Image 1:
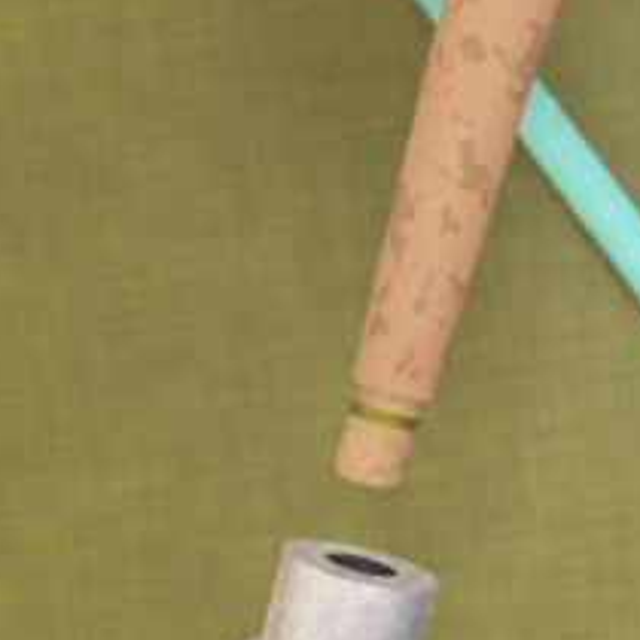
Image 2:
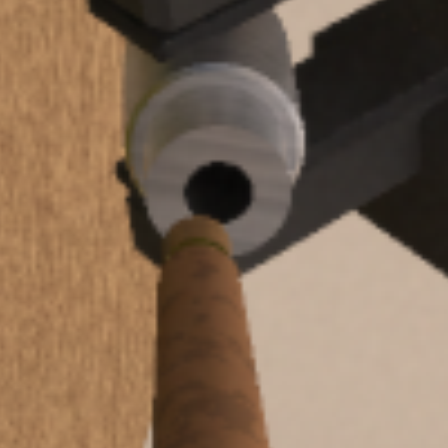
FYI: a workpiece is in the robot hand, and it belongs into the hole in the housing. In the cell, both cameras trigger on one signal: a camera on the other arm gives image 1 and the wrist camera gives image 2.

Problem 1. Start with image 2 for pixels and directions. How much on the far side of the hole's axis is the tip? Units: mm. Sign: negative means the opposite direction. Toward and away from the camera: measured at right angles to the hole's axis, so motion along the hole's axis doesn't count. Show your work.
Image 2: tip at (196, 242), hole at (218, 193)
Image 1: tip at (366, 479), hole at (361, 564)
Let g be the gap along the axis, d the offset away from image 2's camera, and s the offset to the right in image 2
s ≈ -1.9 mm
In image 2 it looks 3.4 mm out along the axis: 0.45 g + 0.89 d + 0.01 s = 3.4
In image 1 it looks 5.8 mm out along the axis: 0.98 g - 0.01 d - 0.22 s = 5.8
Solving: g = 5.5 mm, d = 1.1 mm
Final answer: +1.1

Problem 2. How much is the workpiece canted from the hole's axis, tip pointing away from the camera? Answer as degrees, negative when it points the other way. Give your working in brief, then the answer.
Tip at (196, 242)
20 mm back along its center line: (205, 379)
If it were straight, that would be at (205, 387)
The difference has a component of 7.8 px closer to the camera
At about 13.33 px/mm, that's 7.8 / 13.33 = 0.6 mm
Its rear end leans asin(0.6 / 20) = 2° that way, so its tip points farther from the camera
Final answer: +2
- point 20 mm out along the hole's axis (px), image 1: (433, 278)
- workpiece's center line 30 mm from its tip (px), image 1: (487, 47)
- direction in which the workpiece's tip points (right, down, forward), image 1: [-0.27, 0.95, 0.15]
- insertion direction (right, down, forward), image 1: [-0.24, 0.96, 0.15]
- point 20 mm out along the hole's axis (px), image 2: (230, 327)
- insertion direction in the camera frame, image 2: [-0.08, -0.51, 0.86]
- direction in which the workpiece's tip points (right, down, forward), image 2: [-0.08, -0.48, 0.87]
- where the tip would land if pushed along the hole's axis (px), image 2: (194, 207)
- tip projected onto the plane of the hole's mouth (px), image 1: (347, 555)
